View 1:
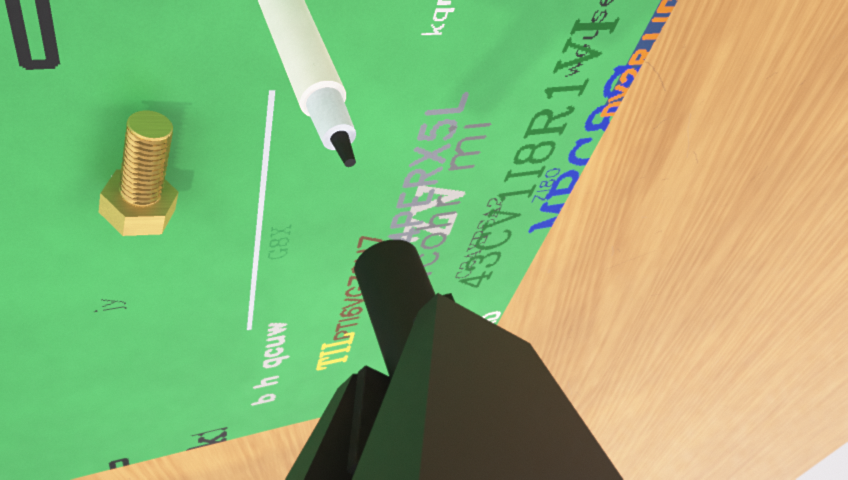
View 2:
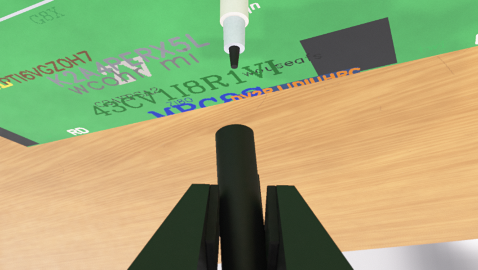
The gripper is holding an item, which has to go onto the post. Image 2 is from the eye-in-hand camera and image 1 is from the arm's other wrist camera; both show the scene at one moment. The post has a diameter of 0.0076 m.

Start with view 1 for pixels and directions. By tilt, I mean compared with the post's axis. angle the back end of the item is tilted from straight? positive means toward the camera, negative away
+7°

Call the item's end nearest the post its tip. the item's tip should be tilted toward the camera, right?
yes

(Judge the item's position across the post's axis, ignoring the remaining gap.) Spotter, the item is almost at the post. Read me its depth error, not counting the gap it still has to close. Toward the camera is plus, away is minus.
+1.2 mm

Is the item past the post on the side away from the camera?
No

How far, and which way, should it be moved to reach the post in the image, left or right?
1.0 mm right

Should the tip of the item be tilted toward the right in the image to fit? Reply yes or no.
no

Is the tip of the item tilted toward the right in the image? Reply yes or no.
yes

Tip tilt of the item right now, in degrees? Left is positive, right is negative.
-2°
